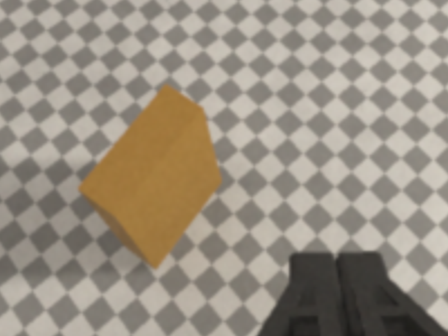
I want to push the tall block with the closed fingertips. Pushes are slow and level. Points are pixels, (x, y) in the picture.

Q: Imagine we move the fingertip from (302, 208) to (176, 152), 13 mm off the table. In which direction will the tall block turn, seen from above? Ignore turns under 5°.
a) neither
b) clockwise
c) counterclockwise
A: c

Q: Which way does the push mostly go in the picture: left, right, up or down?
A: left
